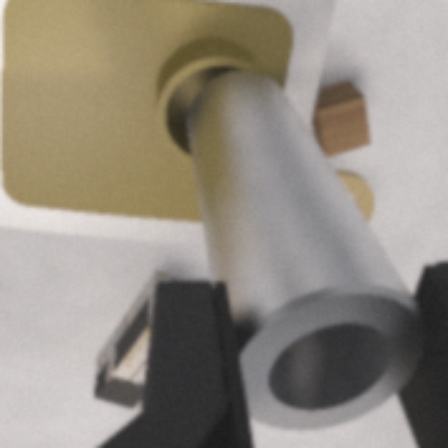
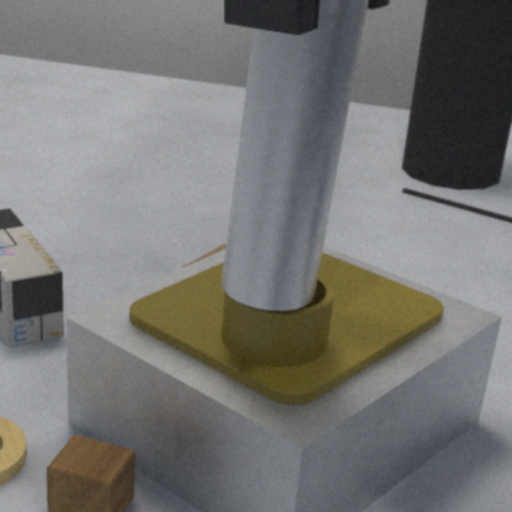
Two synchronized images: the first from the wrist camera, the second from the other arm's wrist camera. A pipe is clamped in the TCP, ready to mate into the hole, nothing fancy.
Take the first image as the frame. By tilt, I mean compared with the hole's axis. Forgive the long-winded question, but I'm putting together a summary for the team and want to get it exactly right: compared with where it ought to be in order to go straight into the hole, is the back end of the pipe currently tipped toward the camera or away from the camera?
Toward

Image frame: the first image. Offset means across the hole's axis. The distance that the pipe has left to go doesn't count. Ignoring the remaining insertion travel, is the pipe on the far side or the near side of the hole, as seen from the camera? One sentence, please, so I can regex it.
It is on the far side.

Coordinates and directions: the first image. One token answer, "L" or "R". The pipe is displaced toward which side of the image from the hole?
R

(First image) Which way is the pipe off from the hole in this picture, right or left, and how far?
Right, 5 mm

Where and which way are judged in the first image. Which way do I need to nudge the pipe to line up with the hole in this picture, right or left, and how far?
Left, 5 mm
